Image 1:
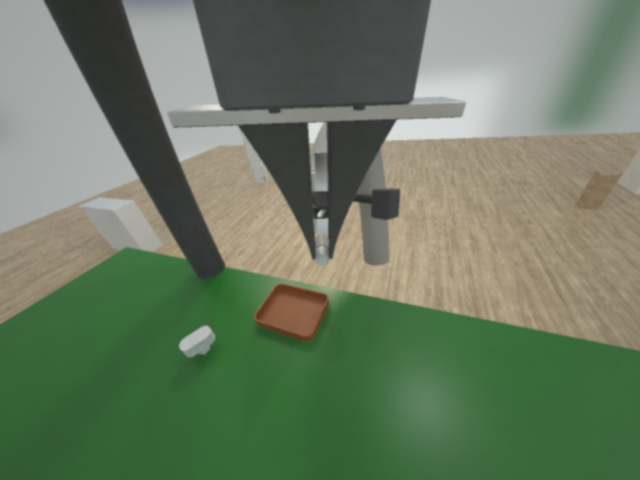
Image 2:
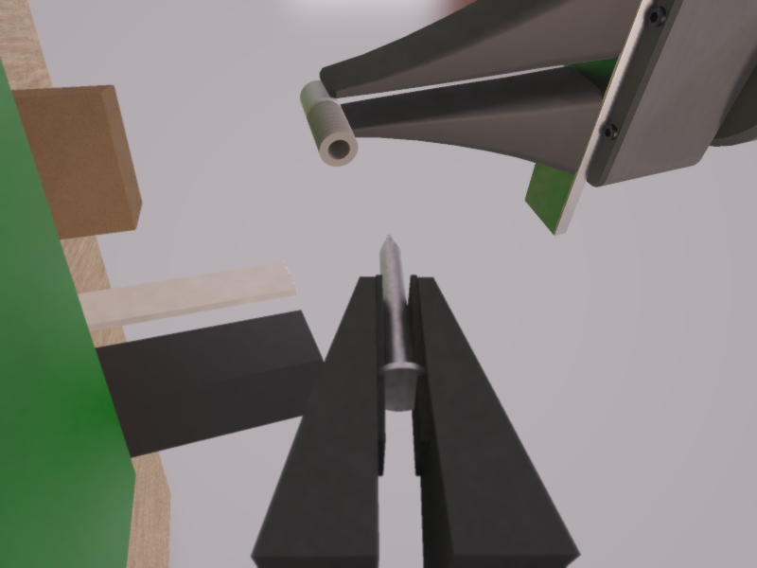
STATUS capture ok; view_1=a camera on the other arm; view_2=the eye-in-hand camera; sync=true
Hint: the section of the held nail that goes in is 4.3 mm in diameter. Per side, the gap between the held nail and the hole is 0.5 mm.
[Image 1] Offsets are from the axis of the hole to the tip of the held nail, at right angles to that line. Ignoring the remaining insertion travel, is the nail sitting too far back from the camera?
No.
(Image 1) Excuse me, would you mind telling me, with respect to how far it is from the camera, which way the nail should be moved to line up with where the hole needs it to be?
Farther from the camera
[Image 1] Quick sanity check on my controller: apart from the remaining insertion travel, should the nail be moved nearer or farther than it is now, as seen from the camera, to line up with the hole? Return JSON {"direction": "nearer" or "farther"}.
{"direction": "farther"}
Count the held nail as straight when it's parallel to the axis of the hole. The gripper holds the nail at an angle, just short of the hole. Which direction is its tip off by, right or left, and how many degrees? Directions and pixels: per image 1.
Left, 10 degrees
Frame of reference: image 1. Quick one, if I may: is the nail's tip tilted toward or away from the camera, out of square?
Toward
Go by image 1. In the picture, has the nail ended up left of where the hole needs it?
Yes
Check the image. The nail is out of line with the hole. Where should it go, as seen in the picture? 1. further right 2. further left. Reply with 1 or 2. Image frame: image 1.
1
